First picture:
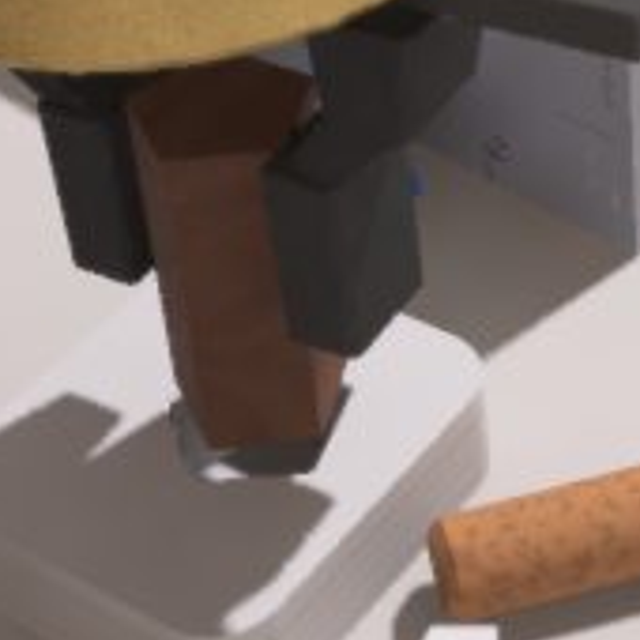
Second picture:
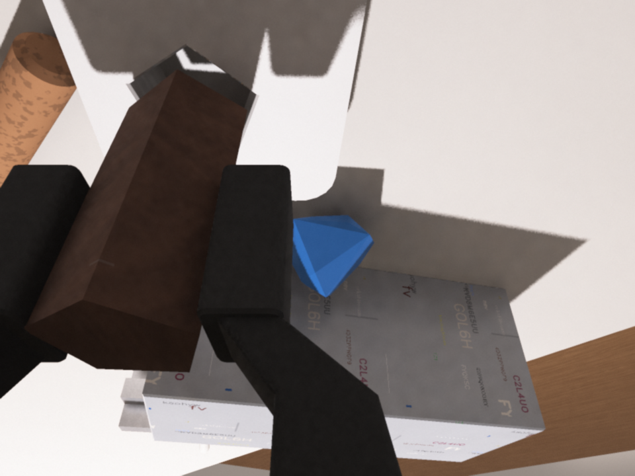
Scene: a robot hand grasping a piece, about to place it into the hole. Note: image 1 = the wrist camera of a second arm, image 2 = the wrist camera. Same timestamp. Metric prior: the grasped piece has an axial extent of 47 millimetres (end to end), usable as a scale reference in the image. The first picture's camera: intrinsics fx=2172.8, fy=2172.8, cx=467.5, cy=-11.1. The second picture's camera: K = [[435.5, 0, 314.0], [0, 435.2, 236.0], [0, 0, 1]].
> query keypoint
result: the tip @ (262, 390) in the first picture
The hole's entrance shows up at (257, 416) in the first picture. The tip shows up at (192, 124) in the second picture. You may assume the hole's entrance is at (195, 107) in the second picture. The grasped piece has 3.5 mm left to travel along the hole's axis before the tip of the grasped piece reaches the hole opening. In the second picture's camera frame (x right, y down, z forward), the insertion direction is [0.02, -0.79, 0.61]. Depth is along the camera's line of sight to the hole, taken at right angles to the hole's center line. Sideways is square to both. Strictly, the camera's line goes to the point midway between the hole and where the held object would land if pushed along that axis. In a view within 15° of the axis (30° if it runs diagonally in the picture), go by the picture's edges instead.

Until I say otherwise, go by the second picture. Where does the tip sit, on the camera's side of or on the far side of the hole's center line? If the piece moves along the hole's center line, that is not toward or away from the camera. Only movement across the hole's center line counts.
far side

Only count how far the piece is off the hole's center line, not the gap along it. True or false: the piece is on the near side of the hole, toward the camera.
False

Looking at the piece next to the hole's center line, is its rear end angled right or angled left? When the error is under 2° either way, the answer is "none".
none

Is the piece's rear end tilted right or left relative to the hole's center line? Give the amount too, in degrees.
left, 1°

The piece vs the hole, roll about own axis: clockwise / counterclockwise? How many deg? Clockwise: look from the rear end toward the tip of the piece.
counterclockwise, 5°
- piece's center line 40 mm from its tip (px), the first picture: (227, 150)
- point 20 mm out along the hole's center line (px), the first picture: (238, 301)
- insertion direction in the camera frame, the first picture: [0.07, 0.84, 0.54]
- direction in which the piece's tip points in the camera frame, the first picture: [0.06, 0.83, 0.55]
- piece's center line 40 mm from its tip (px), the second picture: (135, 298)
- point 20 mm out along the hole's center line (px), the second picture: (175, 177)
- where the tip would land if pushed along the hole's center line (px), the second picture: (195, 113)
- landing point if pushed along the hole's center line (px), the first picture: (266, 410)

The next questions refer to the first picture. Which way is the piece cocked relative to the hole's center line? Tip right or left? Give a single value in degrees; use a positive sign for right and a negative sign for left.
-1

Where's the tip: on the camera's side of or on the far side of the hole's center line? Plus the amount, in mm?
far side, 1 mm
